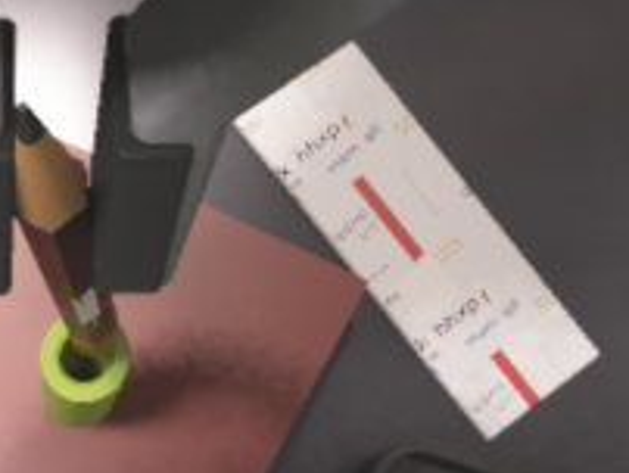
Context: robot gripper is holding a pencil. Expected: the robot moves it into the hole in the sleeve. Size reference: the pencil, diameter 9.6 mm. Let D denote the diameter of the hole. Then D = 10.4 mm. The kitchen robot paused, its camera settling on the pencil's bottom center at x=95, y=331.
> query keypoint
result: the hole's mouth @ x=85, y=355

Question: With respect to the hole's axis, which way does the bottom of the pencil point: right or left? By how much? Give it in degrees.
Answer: 7 degrees right
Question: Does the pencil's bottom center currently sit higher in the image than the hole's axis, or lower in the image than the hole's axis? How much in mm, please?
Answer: 3.4 mm higher
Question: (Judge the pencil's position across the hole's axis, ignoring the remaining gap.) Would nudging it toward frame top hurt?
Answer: Yes
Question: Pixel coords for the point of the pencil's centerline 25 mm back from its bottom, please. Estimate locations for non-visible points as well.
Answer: x=84, y=297
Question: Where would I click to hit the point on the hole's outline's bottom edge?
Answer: x=84, y=382
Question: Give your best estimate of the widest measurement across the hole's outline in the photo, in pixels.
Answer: 54
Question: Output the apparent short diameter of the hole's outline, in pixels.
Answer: 51
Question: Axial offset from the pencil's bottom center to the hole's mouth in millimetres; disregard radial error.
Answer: Can't tell exactly when looking along the axis: probably 0 to 20 mm. A side view would help.
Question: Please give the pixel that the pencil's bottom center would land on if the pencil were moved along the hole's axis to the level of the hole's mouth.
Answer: x=93, y=338
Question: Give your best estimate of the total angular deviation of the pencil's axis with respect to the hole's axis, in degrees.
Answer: 7
